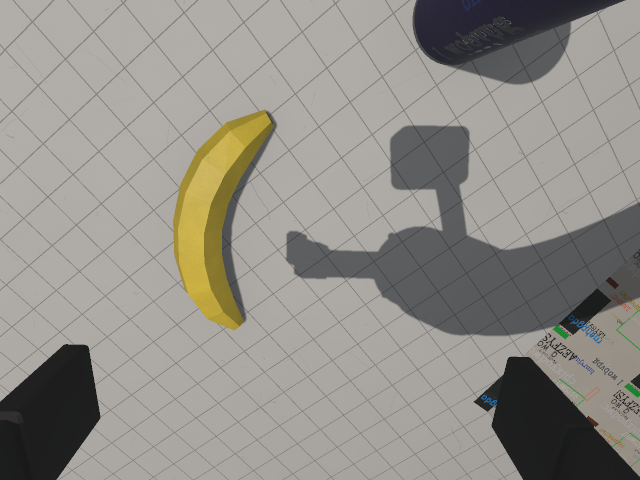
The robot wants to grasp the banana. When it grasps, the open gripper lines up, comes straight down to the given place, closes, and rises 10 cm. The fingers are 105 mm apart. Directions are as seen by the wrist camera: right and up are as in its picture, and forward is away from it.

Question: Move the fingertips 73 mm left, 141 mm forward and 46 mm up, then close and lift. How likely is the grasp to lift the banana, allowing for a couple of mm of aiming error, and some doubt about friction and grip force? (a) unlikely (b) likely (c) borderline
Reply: c
